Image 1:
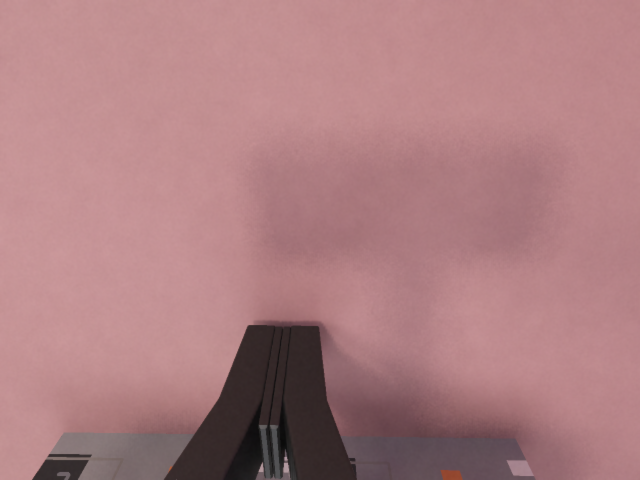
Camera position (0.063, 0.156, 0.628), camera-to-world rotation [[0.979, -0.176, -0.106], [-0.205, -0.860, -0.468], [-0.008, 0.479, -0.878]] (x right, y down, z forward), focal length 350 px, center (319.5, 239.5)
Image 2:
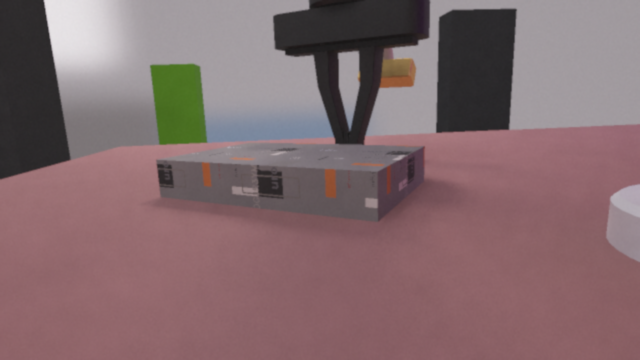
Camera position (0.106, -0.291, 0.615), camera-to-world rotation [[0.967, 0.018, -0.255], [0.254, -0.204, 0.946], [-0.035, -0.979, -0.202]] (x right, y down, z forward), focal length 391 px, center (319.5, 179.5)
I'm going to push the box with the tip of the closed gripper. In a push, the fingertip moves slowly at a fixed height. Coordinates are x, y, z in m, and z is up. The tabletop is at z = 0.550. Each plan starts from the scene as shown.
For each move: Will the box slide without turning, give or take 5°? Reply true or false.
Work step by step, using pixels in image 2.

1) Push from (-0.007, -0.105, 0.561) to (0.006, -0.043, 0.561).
Center of mass: (296, 170)
Path: (211, 203) to (274, 181)
Looking along the push, its line passes 0.002 m left of the center of mass.
That leaves almost no lever to turn it.
Answer: true

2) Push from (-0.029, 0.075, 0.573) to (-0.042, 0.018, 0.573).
Center of mass: (296, 170)
Path: (283, 144) to (247, 151)
Looking along the push, its line passes 0.062 m right of the center of mass.
Pushing on the right turns it counterclockwise.
Answer: false
